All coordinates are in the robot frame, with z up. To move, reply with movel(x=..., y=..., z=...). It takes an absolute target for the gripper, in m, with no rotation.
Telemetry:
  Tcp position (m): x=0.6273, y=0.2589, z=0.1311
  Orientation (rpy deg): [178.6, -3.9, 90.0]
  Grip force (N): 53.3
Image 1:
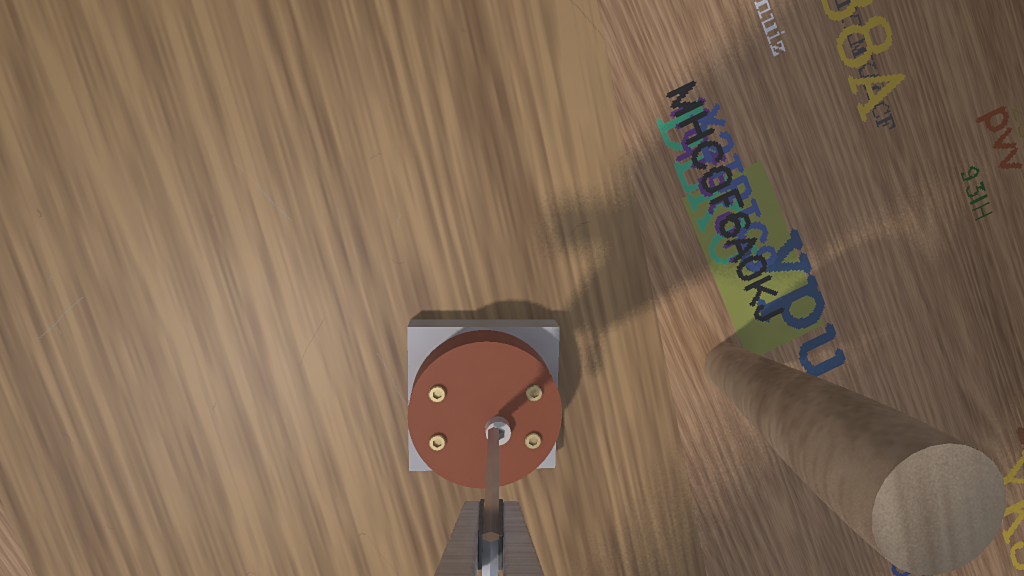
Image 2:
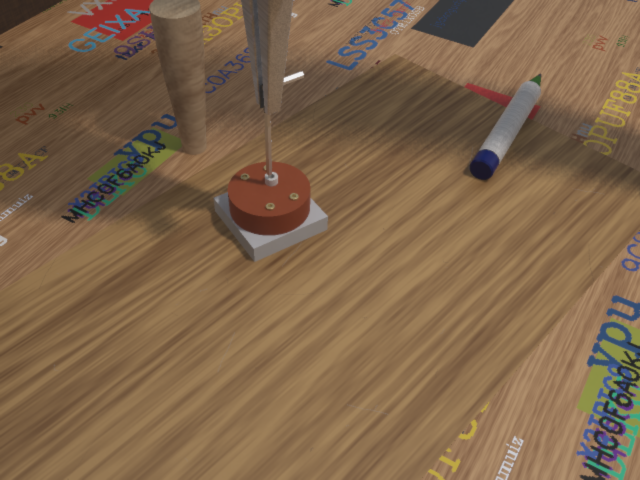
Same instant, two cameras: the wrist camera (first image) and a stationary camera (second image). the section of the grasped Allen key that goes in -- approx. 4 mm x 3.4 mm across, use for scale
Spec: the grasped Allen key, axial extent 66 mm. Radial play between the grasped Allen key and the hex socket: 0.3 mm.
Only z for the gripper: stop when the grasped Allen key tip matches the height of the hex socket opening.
movel(x=0.6273, y=0.2589, z=0.1266)
